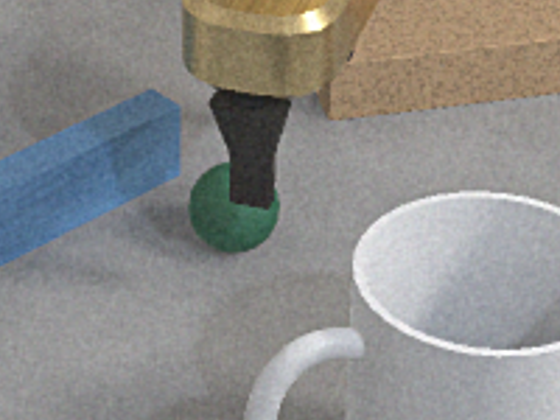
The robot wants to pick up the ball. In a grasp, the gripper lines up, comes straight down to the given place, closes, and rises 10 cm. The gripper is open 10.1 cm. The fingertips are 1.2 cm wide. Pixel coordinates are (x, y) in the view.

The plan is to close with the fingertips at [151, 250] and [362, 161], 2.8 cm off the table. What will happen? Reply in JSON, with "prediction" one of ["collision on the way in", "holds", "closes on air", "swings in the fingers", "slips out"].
{"prediction": "slips out"}
